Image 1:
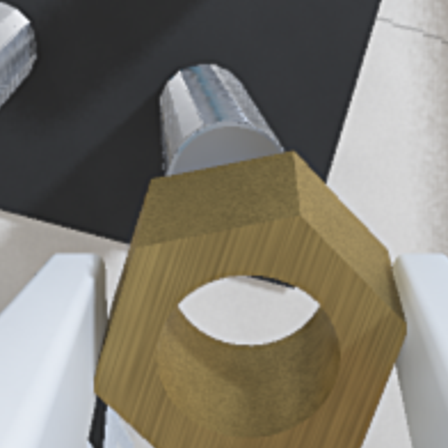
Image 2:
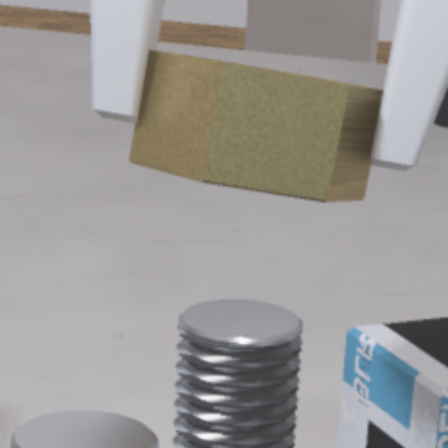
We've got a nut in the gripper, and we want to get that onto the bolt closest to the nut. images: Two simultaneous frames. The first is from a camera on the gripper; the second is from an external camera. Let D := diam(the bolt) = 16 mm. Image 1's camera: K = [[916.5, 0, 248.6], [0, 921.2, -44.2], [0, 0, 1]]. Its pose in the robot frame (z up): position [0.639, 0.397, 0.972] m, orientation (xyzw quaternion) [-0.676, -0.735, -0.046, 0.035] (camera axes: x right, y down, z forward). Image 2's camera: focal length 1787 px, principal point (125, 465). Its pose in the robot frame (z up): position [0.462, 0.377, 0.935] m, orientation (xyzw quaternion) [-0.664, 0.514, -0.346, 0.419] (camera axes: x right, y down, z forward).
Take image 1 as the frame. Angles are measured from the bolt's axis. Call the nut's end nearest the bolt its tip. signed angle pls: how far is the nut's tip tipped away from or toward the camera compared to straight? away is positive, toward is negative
-9°

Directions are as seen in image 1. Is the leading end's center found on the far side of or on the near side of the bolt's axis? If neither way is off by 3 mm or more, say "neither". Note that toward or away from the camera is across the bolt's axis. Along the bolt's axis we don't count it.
Far side

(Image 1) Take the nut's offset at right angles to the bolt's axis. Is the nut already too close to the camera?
No

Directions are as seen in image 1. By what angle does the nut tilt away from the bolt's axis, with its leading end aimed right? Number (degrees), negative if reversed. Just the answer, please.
10

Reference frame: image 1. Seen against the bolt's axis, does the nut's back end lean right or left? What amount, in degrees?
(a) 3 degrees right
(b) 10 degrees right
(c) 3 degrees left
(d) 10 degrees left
d
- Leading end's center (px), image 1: (248, 274)
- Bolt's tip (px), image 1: (229, 185)
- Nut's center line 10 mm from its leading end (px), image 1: (248, 333)
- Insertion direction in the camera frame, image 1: [-0.11, -0.02, 0.99]
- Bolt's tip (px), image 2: (240, 318)
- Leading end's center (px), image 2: (247, 182)
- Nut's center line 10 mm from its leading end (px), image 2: (262, 99)
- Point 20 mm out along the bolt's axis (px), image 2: (249, 158)
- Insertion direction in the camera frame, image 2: [-0.03, 0.91, 0.41]
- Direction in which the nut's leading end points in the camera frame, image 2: [-0.17, 0.96, 0.23]
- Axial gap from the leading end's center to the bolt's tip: 15.8 mm
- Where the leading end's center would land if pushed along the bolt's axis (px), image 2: (240, 304)
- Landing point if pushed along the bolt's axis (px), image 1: (234, 227)
